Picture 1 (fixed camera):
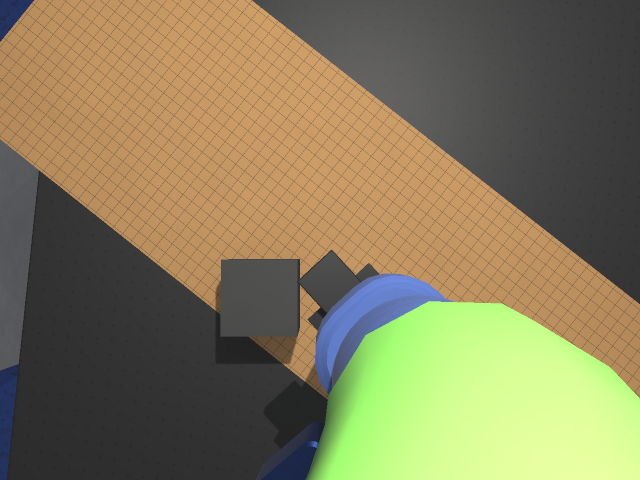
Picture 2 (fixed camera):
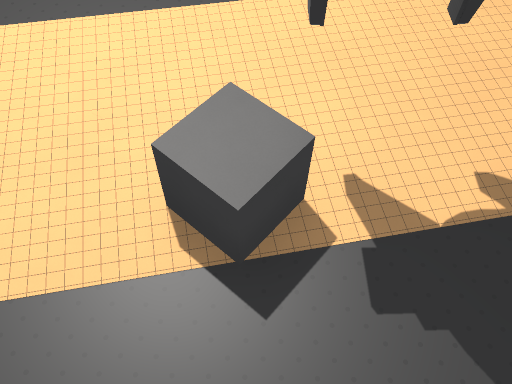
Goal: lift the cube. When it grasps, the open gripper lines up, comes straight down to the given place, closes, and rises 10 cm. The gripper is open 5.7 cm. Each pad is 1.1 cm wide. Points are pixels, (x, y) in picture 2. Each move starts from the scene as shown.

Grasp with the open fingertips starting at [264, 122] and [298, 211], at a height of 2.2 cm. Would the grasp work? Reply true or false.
false

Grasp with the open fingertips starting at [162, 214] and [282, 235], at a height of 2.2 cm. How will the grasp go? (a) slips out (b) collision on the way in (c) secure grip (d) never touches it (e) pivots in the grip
a
